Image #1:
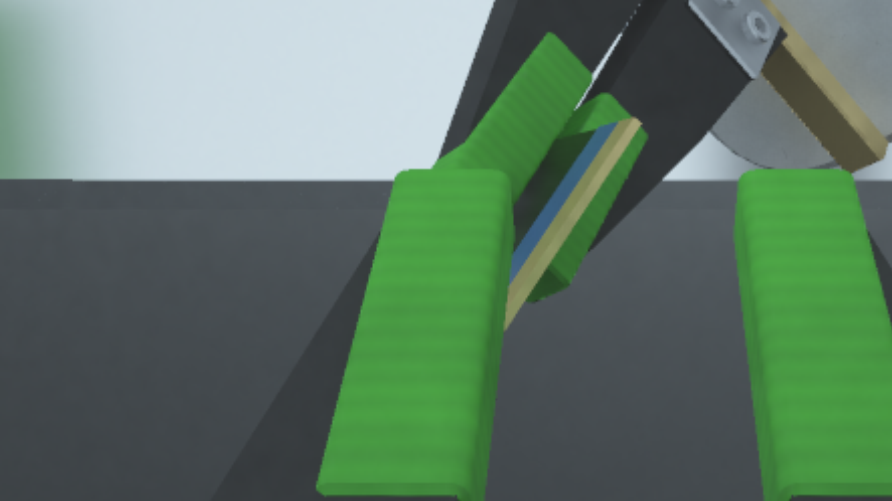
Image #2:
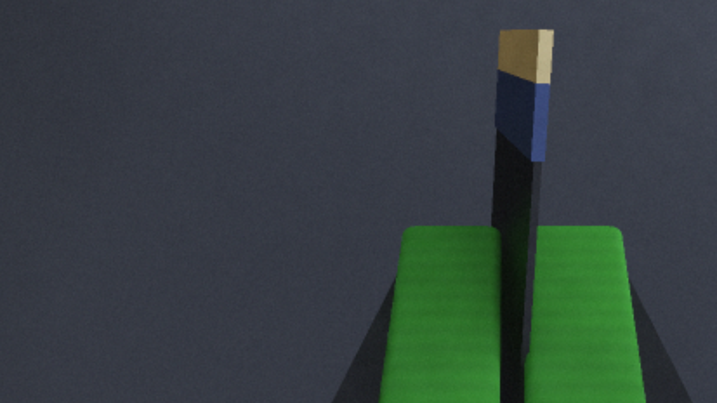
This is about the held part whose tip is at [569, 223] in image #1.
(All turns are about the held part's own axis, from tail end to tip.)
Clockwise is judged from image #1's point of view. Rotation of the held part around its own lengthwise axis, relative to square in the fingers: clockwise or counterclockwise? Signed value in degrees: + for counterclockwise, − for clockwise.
7
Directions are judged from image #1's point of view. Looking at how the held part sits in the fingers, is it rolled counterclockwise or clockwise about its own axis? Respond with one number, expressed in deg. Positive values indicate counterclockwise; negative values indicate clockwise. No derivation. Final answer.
7
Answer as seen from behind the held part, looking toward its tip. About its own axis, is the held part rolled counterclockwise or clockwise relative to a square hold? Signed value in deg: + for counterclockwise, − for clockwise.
-7
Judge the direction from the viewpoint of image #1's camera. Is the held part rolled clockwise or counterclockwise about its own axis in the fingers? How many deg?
Counterclockwise, 7 degrees
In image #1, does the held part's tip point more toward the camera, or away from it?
Toward
